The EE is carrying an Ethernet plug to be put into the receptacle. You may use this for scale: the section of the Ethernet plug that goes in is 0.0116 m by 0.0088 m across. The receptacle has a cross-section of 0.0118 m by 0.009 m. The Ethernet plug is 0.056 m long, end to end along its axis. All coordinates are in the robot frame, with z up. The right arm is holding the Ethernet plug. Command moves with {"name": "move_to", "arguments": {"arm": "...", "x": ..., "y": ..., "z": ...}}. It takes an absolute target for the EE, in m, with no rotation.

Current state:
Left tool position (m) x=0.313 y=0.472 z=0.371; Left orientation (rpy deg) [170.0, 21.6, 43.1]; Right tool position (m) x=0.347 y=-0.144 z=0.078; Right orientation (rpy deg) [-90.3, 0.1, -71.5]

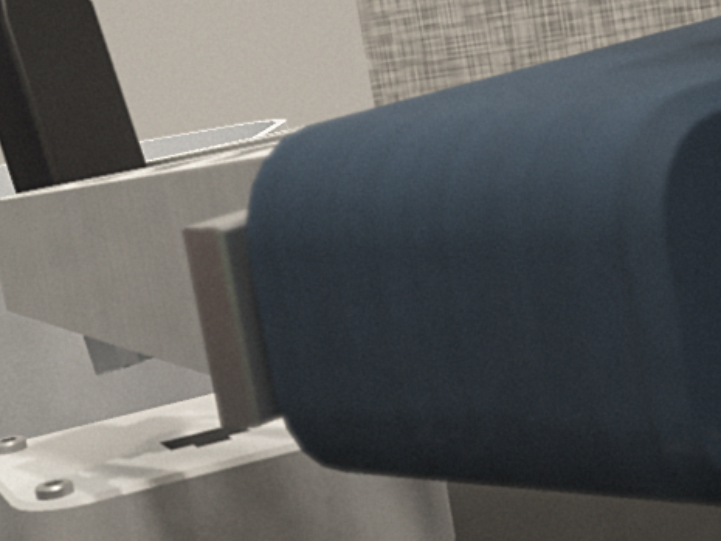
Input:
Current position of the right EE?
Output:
x=0.347 y=-0.144 z=0.078
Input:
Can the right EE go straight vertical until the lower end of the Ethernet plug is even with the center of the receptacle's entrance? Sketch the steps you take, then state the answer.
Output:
Now at x=0.347 y=-0.144 z=0.078
Move by x=0.000 y=0.000 z=-0.012
x: 0.347 + 0.000 = 0.347
y: -0.144 + 0.000 = -0.144
z: 0.078 - 0.012 = 0.066
So: {"name": "move_to", "arguments": {"arm": "right", "x": 0.347, "y": -0.144, "z": 0.066}}
